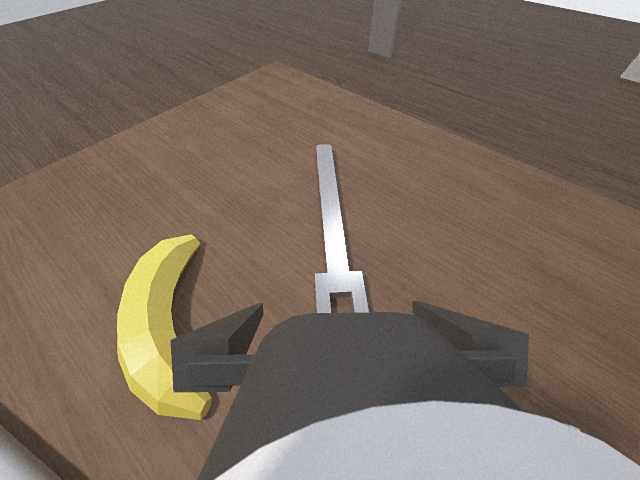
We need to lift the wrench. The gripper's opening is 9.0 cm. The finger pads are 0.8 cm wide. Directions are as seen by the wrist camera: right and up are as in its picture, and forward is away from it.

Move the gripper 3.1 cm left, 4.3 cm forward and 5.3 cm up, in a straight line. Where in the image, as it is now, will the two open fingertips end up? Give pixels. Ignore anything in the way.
(234, 224) and (353, 223)

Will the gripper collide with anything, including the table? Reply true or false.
false
